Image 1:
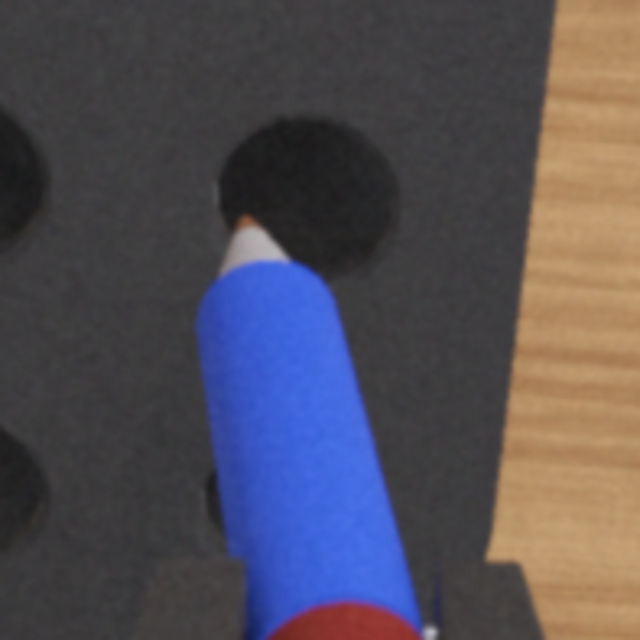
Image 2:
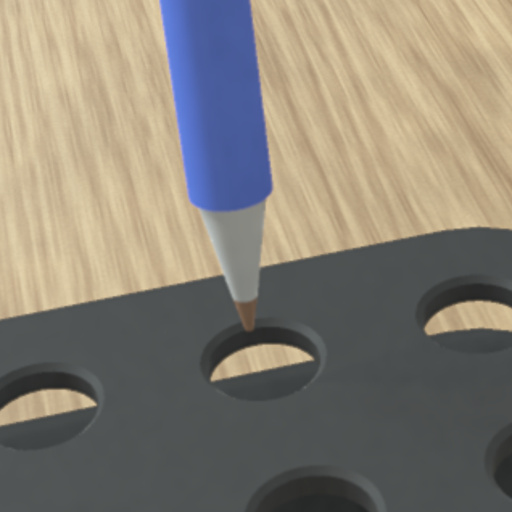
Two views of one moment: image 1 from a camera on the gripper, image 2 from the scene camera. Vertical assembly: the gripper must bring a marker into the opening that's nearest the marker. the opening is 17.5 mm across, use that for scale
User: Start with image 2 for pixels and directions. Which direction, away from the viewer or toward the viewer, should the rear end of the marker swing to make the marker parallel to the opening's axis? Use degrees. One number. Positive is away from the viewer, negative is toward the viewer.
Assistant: -7
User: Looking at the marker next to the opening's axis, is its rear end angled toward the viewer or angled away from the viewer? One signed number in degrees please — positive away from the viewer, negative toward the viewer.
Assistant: 7
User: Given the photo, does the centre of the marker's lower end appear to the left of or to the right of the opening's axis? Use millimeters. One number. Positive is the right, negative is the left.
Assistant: -1.5
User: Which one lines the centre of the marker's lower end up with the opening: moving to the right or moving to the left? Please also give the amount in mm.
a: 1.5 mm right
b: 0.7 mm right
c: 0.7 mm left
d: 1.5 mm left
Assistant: a
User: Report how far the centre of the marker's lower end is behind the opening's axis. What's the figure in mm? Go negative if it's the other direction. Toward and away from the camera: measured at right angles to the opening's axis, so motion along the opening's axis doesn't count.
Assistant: -5.6
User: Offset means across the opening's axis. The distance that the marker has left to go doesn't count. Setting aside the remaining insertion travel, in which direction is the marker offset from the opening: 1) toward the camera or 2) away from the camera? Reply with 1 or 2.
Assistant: 1
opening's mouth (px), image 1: (302, 208)
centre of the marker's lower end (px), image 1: (245, 222)
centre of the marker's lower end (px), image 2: (249, 328)
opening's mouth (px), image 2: (263, 357)
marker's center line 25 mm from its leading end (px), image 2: (229, 179)
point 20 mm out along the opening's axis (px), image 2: (251, 253)
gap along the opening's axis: 10.5 mm
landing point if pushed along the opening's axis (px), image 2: (256, 383)
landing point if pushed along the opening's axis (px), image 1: (250, 182)
